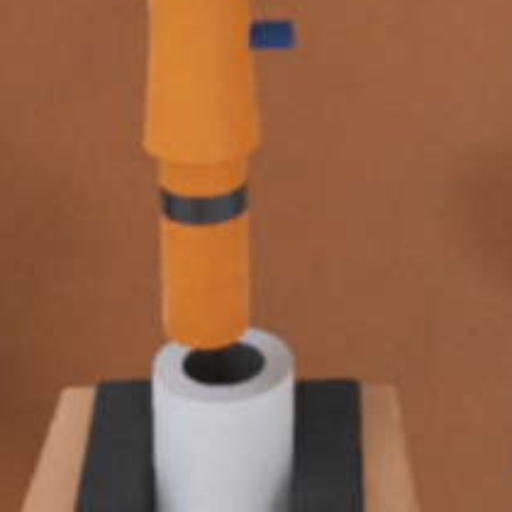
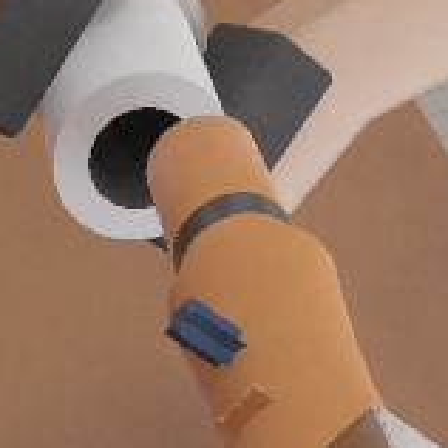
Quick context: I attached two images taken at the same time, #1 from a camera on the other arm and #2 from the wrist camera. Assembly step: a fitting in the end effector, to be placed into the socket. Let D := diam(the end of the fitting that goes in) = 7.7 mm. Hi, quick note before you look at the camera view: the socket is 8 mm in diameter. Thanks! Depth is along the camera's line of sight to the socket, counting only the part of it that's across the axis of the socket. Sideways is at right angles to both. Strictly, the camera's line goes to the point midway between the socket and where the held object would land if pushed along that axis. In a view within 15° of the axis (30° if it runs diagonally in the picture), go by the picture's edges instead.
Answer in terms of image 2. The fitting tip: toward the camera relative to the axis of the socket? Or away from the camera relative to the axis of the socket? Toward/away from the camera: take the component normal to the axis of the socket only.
Toward

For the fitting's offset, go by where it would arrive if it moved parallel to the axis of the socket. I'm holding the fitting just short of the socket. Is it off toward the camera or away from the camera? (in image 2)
It's off toward the camera.
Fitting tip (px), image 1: (206, 327)
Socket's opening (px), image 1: (223, 362)
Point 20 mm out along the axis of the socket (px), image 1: (220, 161)
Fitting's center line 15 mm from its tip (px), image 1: (203, 170)
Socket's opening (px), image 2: (142, 159)
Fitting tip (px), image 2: (201, 164)
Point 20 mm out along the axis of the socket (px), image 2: (185, 302)
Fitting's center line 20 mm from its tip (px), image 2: (259, 317)
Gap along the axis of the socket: 6 mm
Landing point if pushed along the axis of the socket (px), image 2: (188, 128)
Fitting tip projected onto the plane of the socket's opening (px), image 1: (207, 385)

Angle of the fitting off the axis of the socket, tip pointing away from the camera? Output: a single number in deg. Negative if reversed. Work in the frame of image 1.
0.2
